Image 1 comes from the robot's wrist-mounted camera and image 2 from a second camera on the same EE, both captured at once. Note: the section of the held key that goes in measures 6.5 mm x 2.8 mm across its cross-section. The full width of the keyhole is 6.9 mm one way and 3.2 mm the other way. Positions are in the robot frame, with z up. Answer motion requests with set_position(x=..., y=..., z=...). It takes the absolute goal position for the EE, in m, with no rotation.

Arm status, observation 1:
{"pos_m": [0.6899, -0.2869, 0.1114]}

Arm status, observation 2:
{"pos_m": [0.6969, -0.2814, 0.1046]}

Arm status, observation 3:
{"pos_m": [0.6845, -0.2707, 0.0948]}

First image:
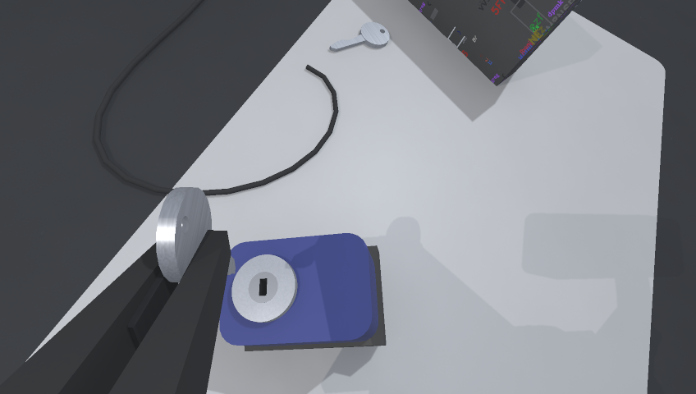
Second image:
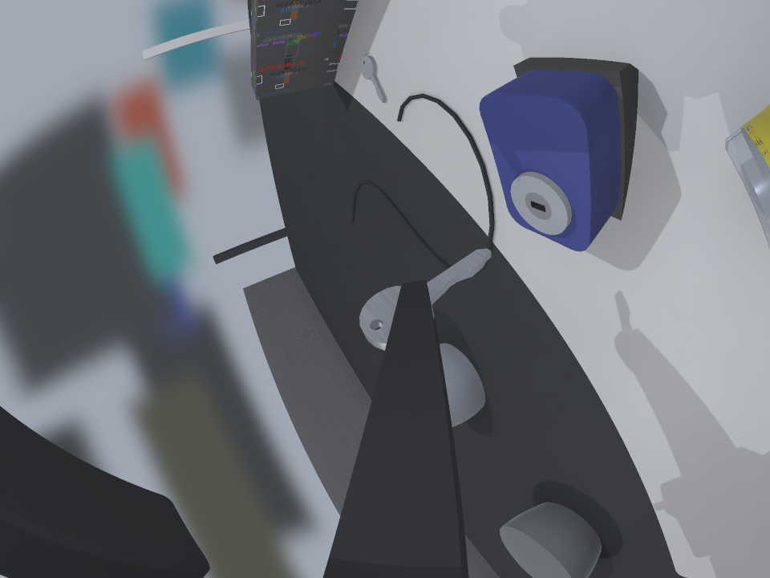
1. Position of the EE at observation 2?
[0.6969, -0.2814, 0.1046]
